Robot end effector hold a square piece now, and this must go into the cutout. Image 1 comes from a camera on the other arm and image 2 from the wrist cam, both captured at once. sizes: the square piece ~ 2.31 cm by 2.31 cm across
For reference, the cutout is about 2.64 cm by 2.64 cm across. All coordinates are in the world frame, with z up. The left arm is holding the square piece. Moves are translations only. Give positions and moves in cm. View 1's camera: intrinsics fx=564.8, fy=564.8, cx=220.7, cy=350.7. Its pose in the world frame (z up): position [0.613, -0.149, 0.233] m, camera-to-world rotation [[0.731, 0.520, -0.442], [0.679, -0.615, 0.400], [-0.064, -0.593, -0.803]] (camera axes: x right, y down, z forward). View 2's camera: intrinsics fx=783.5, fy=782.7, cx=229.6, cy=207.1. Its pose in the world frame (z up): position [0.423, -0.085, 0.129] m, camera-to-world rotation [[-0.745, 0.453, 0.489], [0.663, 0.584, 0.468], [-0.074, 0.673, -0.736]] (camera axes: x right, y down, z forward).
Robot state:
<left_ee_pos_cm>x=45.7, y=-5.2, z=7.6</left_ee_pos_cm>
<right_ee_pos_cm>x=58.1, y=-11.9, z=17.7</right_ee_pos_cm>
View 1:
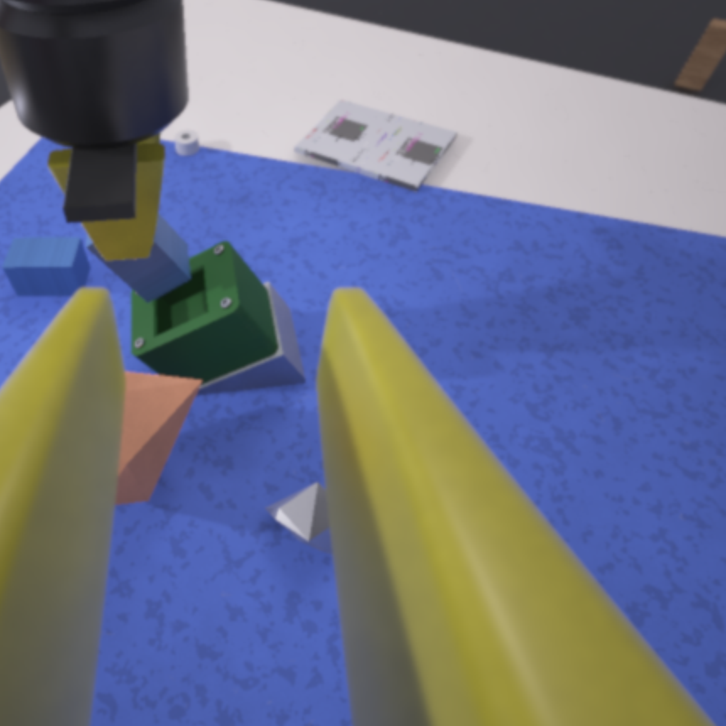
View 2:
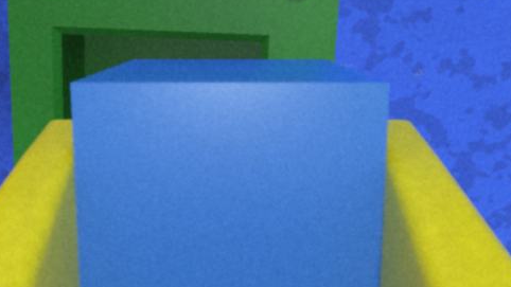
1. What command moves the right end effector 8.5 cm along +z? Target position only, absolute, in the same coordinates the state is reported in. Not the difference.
x=58.1, y=-11.9, z=26.2
